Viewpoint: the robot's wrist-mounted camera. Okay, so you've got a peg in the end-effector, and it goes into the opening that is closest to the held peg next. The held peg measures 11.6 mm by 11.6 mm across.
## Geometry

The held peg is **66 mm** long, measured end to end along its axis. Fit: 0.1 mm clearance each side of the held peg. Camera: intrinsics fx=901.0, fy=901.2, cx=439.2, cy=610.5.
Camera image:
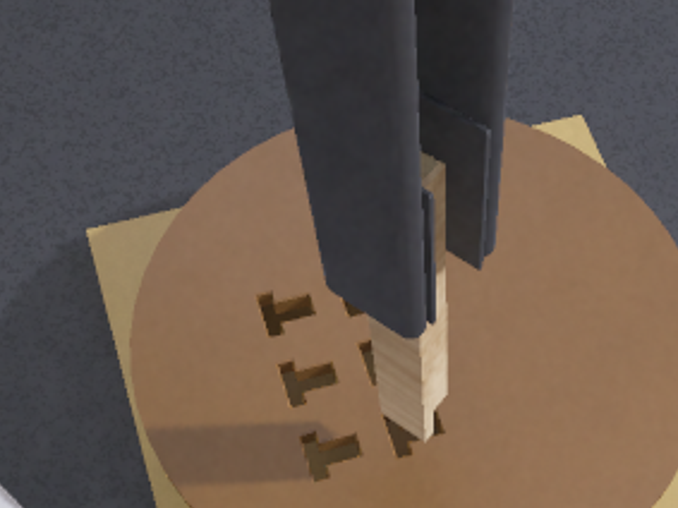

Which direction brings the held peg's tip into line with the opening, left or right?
left
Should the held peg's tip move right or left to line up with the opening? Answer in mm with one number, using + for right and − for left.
-1
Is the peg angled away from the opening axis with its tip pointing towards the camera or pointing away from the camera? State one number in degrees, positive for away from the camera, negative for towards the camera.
+1
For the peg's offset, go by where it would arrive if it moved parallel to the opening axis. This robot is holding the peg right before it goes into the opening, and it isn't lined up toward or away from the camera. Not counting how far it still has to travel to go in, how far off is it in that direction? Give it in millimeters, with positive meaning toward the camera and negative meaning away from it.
+3 mm
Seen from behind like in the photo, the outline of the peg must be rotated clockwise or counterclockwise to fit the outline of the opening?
clockwise
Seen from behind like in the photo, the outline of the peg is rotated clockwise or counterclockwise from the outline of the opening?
counterclockwise
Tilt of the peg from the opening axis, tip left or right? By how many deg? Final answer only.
2° right
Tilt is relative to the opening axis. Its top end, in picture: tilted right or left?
left
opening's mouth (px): (414, 428)
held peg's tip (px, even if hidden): (419, 409)
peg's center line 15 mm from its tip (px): (417, 371)
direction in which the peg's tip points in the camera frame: [0.01, 0.28, 0.96]
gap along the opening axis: 14 mm
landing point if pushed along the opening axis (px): (418, 441)
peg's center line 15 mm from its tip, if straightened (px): (420, 369)
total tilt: 3°
